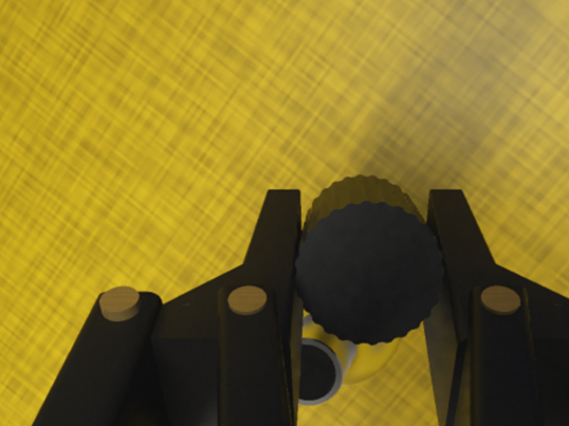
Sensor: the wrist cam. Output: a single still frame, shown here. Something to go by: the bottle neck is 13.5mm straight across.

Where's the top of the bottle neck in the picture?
(306, 372)

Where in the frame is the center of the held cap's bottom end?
(362, 233)

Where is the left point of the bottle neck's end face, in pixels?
(271, 370)

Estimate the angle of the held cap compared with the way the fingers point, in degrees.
24°

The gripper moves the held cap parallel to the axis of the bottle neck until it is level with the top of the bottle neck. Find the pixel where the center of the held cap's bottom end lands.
(366, 227)

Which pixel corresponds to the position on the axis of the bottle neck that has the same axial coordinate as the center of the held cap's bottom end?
(299, 384)

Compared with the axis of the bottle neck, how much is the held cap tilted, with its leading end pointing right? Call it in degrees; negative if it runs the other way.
-10

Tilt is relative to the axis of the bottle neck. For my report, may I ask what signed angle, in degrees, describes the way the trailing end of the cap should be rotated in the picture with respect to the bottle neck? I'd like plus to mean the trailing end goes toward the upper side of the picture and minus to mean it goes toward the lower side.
+2°

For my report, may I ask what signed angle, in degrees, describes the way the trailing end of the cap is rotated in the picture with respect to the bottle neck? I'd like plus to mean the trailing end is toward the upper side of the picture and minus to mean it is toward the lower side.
-2°

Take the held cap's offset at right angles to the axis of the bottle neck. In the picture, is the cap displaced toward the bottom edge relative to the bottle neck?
No

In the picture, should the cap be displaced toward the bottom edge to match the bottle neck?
Yes

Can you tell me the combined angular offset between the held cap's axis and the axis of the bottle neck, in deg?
10°
